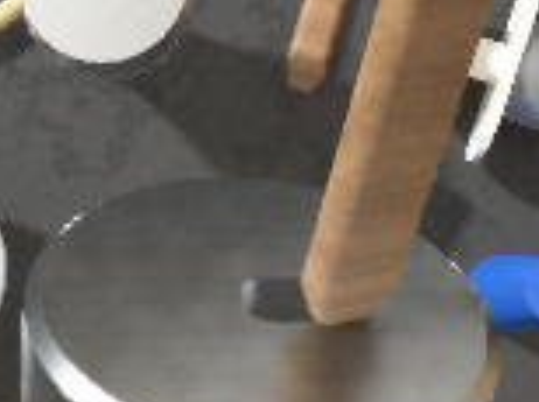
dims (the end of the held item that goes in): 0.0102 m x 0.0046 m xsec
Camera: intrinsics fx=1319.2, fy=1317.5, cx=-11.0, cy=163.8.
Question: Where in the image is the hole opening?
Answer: [300, 299]
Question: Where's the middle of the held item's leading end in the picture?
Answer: [340, 311]
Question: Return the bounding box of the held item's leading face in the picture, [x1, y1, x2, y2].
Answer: [311, 298, 369, 324]
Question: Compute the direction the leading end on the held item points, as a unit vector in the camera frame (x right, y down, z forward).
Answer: [-0.08, 0.81, 0.58]
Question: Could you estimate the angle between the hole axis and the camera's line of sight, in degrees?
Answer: 53°
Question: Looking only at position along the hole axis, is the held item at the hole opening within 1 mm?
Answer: Yes
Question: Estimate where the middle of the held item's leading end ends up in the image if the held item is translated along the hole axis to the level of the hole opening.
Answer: [340, 314]
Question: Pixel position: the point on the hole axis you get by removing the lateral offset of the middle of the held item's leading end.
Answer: [301, 296]
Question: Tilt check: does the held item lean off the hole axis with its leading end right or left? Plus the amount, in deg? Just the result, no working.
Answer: Left, 5°
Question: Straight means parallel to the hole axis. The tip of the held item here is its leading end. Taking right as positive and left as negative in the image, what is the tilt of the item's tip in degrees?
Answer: -5°
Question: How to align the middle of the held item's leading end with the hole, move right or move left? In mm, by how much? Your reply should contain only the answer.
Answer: Left, 3.9 mm
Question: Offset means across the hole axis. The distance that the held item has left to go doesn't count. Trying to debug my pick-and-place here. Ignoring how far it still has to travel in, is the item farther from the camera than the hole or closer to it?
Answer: Closer
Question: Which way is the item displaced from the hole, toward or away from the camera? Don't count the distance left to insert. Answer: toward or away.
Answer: toward
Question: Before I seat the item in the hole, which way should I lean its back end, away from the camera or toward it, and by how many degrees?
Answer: Away from the camera, by 2 degrees.
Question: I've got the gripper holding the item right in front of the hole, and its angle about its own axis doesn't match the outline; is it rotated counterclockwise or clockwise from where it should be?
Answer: It's rotated 20° counterclockwise from where it should be.
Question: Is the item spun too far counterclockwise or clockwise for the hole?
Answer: Counterclockwise
